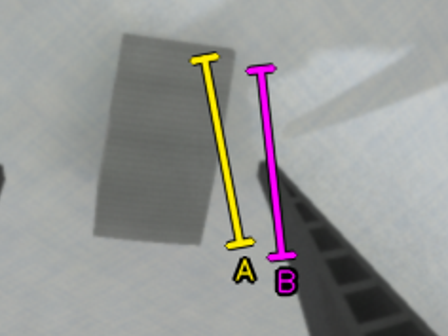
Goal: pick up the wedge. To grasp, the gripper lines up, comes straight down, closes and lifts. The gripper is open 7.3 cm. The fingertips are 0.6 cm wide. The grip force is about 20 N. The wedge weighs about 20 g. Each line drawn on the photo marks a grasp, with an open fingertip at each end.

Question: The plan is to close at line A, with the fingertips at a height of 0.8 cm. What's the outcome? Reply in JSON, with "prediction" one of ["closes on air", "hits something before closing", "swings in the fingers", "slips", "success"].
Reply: {"prediction": "slips"}
